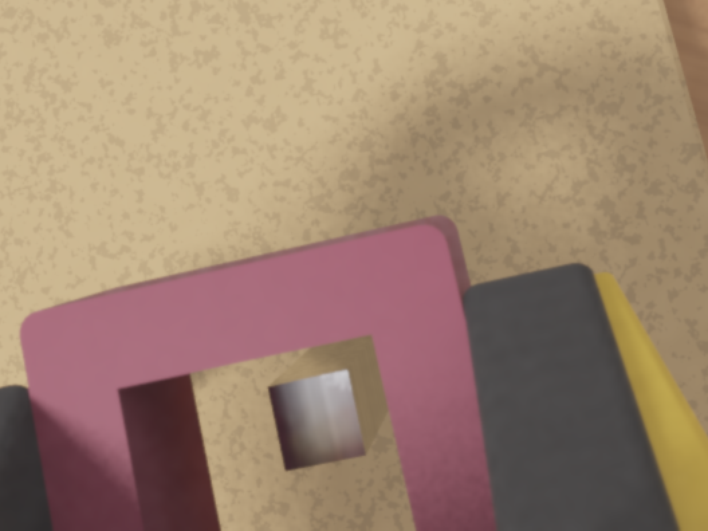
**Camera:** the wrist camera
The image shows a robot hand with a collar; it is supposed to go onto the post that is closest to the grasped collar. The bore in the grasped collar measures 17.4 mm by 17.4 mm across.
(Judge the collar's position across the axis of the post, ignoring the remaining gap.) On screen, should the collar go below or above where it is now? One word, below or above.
below

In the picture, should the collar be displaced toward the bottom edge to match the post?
Yes

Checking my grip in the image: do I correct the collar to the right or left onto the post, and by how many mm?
Left, 1.5 mm
